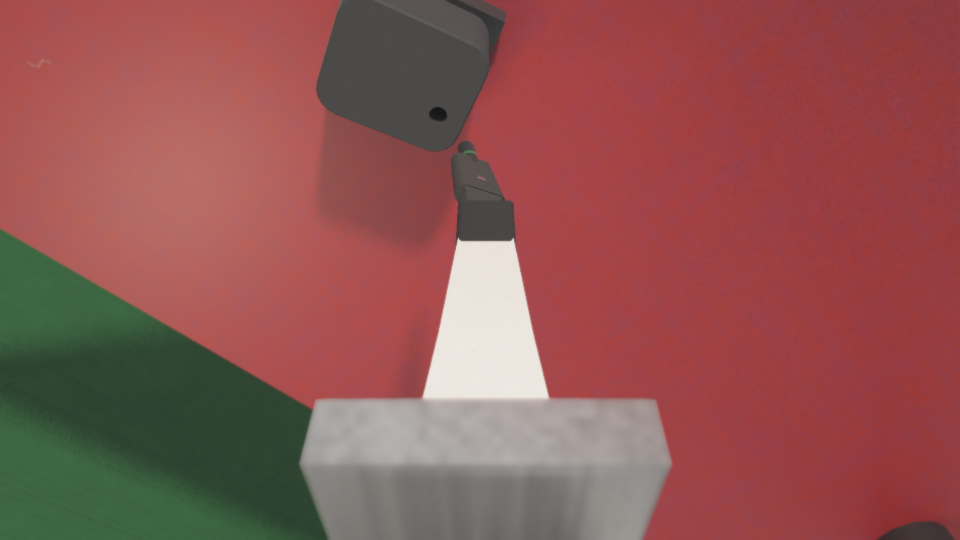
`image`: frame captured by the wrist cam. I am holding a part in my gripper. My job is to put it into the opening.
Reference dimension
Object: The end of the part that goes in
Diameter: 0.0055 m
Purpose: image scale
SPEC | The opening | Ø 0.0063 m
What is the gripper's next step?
Tilt the part's back end 8 degrees left and 6 degrees away from the camera, pivoting on its tip. Move the part 10.1 mm left and 0.6 mm toward the camera. Then push it straight in.
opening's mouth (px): [438, 115]
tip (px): [465, 148]
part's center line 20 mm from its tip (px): [474, 177]
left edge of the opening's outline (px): [428, 114]
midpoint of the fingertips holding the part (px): [485, 239]
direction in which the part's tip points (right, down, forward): [-0.15, -0.59, 0.80]
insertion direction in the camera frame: [0.00, -0.66, 0.75]
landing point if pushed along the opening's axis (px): [467, 120]
